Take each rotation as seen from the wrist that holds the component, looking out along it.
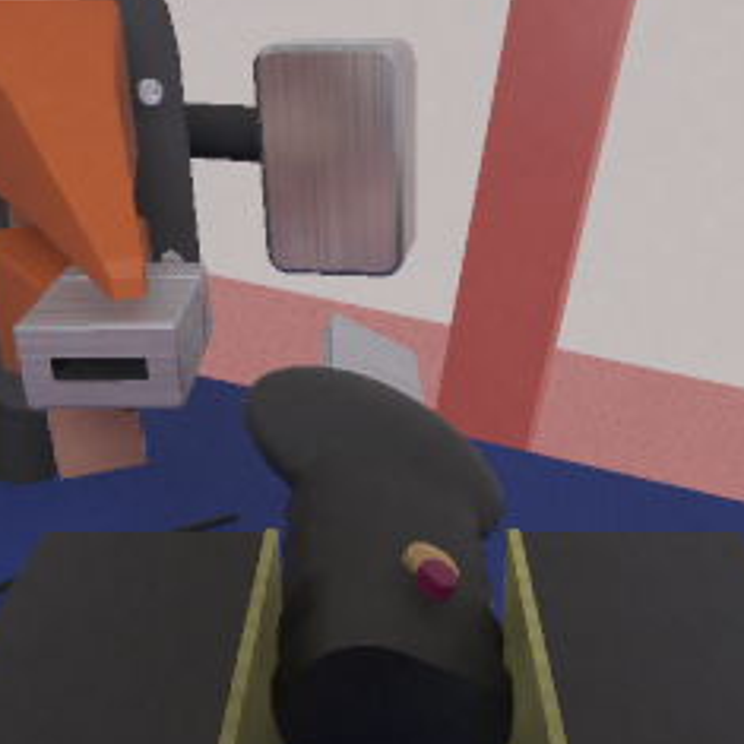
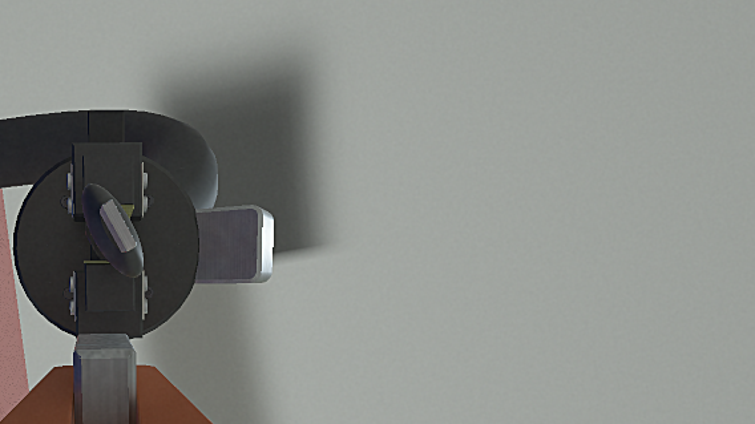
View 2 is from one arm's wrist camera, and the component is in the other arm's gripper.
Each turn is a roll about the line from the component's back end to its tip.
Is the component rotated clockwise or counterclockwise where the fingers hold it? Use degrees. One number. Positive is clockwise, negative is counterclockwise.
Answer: 29

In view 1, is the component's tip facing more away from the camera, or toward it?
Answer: Away

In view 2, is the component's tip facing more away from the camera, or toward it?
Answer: Toward
